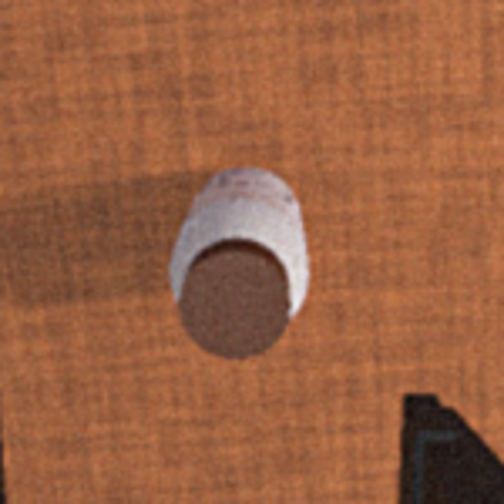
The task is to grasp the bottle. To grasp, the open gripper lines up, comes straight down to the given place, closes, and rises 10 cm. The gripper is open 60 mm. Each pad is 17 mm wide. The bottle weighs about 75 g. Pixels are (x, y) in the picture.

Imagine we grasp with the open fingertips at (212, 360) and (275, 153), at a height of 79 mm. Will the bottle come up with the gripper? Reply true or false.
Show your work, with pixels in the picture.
Way in: clear.
The fingers overlap it by 25 mm from their tips.
Width at the pads: 33 mm
Once gripped, the pads press on it about 20° from head-on.
Weight: about 75 g
Center of mass: (241, 252), 0 mm horizontally from the middle of where it's gripped
The pads can hold that.
Answer: true
